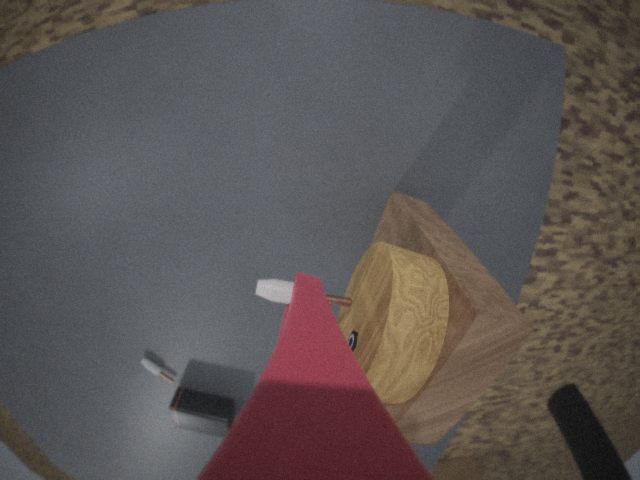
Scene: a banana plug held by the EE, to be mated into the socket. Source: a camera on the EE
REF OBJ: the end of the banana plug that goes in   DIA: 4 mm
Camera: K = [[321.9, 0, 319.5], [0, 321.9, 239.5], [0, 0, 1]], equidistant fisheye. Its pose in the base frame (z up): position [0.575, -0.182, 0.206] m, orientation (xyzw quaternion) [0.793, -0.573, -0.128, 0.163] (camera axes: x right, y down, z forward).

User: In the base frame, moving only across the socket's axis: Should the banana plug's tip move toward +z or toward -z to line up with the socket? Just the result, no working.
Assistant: +z
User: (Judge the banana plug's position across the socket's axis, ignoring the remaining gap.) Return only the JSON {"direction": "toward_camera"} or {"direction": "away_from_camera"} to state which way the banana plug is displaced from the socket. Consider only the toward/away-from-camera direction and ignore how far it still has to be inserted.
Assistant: {"direction": "away_from_camera"}
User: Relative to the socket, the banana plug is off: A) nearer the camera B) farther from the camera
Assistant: B
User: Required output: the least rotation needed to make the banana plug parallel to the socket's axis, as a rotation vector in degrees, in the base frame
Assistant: [-5, 0, -4]
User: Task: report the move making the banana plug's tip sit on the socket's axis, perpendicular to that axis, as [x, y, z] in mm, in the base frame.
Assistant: [-7.2, 0.0, 17.1]
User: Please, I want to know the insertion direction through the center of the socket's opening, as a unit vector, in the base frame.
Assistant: [0.00, -1.00, 0.00]
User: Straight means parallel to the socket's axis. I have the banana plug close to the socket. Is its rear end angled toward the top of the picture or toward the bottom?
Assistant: Bottom
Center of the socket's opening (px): [350, 342]
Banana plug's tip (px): [351, 302]
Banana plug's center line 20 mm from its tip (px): [305, 295]
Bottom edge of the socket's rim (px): [349, 347]
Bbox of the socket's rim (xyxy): [348, 337, 352, 347]
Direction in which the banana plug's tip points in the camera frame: [0.97, 0.19, 0.16]
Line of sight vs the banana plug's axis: 74°
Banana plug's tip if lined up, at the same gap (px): [347, 341]
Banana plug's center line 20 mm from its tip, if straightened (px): [305, 290]
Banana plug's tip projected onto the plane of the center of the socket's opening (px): [354, 303]
